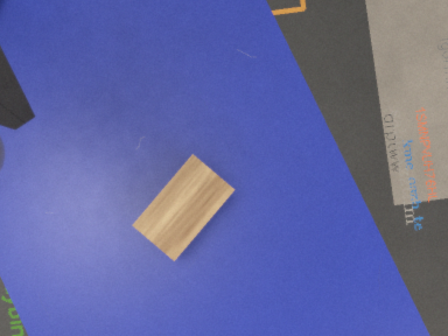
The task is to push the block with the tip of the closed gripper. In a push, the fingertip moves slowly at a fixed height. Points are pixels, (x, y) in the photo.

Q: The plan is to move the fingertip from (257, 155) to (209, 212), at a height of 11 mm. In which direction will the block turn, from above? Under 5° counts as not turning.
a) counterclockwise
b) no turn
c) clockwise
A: c
